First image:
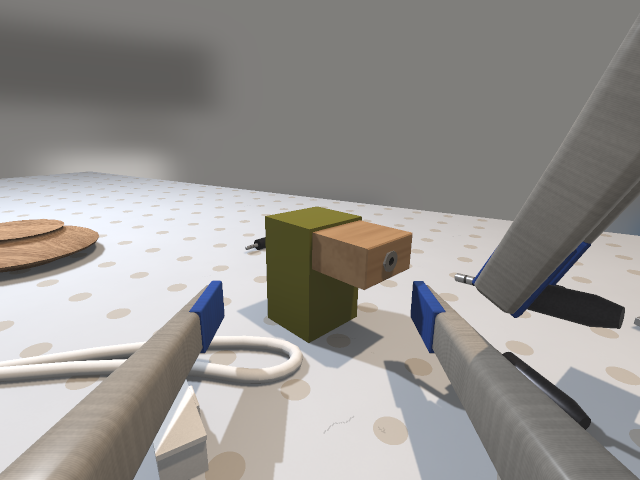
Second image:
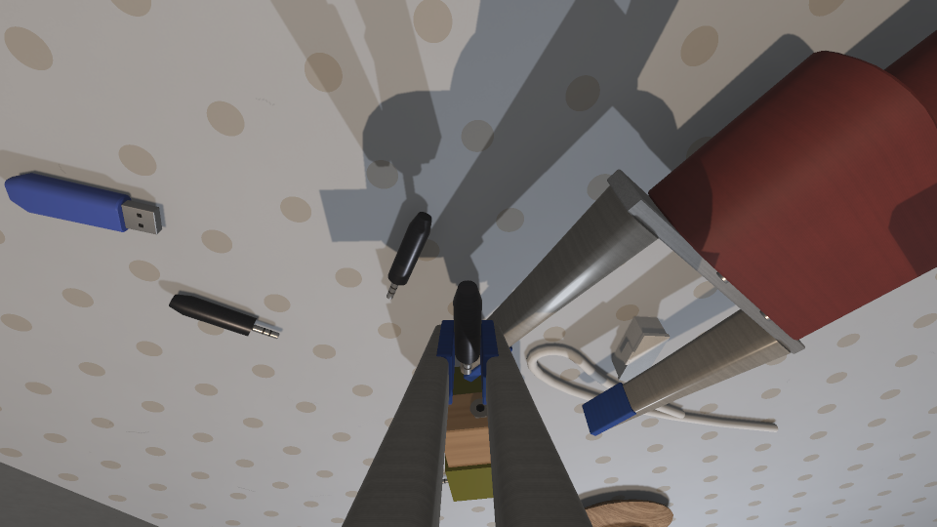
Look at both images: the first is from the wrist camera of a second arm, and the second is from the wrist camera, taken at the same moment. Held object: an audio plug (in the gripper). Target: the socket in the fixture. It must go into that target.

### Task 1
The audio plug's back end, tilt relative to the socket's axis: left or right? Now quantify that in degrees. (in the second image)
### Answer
right, 5°

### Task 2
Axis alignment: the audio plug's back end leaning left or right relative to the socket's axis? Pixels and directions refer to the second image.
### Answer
right

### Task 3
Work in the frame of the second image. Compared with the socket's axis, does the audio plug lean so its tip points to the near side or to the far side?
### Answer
far side

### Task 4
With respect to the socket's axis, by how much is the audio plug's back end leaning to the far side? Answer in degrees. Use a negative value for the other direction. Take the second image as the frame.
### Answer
-6

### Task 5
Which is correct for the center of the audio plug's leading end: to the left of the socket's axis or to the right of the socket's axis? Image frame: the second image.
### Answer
left

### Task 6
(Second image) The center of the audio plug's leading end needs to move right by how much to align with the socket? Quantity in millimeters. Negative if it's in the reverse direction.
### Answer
3.4
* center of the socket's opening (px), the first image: (391, 261)
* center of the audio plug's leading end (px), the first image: (455, 276)
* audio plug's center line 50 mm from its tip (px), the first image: (610, 315)
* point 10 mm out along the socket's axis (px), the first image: (410, 267)
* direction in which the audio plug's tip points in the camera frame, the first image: [-0.63, -0.13, 0.76]
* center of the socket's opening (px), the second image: (480, 407)
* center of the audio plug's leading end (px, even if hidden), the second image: (467, 371)
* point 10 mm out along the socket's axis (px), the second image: (478, 395)
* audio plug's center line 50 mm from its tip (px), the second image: (467, 293)
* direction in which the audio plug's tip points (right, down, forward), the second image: [0.00, 0.73, 0.69]
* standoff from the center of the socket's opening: 29.3 mm
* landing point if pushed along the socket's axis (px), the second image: (473, 409)
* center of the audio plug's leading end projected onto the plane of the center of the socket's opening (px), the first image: (395, 258)
